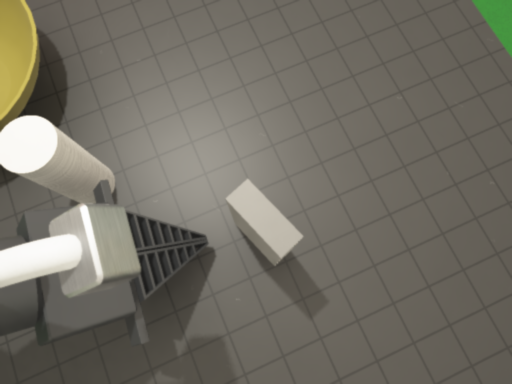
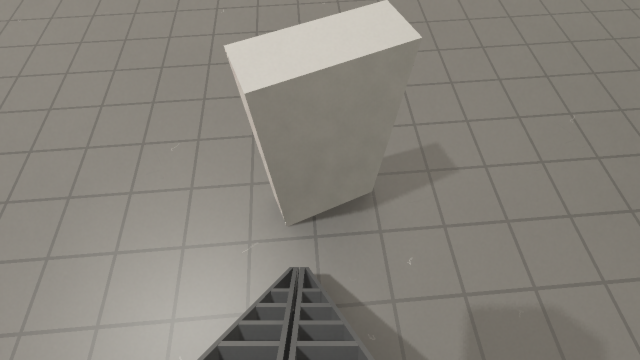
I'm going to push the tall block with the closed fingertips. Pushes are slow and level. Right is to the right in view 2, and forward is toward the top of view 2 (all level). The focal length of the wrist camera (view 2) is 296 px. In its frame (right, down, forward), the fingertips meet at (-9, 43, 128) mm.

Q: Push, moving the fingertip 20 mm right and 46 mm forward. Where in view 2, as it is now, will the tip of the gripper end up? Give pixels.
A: (343, 184)

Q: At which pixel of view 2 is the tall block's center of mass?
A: (323, 143)

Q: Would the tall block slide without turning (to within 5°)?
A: No.
